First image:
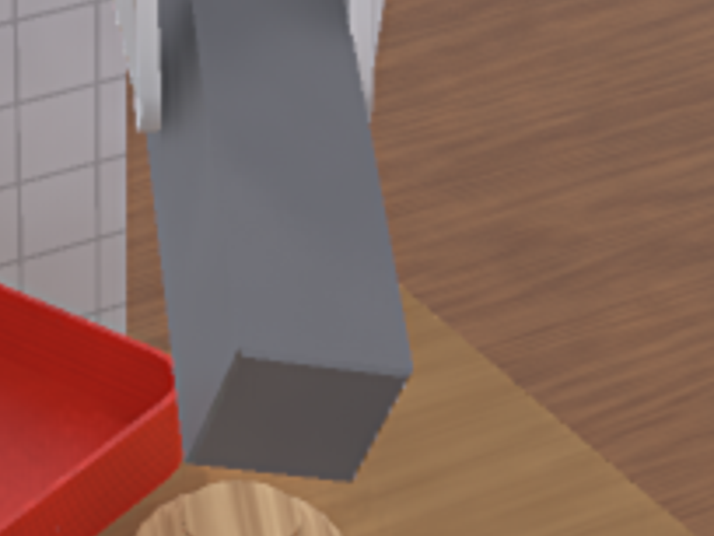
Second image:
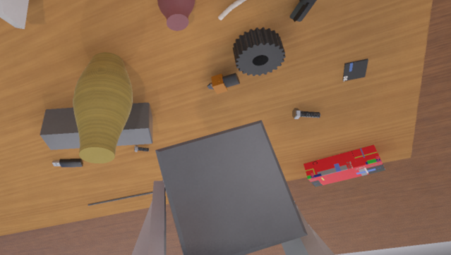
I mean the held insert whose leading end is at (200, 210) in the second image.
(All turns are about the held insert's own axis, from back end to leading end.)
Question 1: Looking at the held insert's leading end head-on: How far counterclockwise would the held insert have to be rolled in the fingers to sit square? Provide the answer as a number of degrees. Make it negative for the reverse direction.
14

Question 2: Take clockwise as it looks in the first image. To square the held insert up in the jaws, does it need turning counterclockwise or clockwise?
counterclockwise

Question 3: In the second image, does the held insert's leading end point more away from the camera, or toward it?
away

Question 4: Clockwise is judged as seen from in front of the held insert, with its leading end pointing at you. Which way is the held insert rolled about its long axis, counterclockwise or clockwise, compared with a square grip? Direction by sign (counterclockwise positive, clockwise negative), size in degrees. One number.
-14

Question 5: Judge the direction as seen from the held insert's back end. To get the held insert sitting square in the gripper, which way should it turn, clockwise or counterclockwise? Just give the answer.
clockwise
